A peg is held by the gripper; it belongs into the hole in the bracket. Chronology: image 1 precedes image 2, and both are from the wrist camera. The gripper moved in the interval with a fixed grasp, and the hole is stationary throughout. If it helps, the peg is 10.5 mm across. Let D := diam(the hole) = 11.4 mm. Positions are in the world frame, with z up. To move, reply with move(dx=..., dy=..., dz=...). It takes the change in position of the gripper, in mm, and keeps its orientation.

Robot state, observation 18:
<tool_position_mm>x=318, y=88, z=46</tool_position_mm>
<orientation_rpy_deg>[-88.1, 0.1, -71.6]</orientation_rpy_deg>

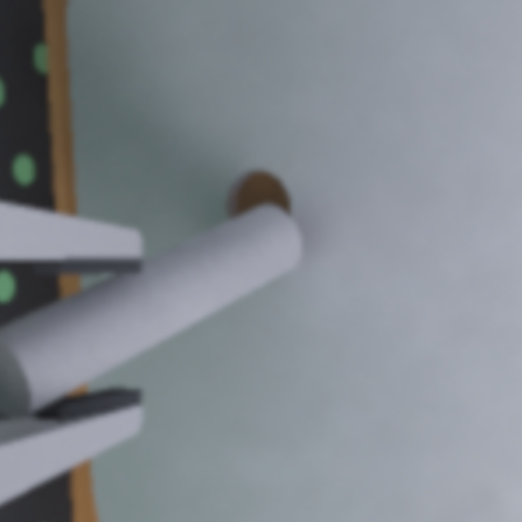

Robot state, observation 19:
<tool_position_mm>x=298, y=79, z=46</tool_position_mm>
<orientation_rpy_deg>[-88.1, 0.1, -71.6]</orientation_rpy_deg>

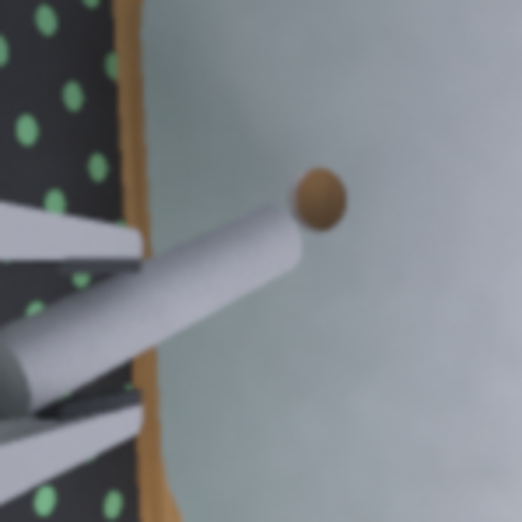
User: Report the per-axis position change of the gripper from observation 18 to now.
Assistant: x=-20, y=-9, z=0
